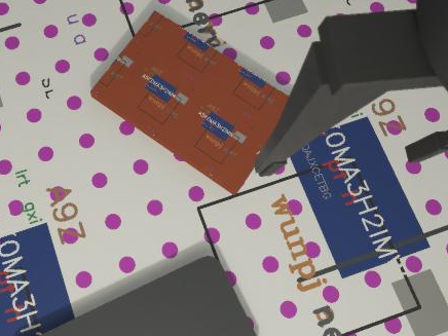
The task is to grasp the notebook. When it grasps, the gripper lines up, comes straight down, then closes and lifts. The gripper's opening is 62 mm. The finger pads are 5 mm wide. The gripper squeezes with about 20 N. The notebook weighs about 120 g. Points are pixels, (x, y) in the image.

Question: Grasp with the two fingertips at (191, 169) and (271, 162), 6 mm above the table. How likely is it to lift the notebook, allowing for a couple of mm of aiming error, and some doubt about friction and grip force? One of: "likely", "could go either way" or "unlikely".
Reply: unlikely
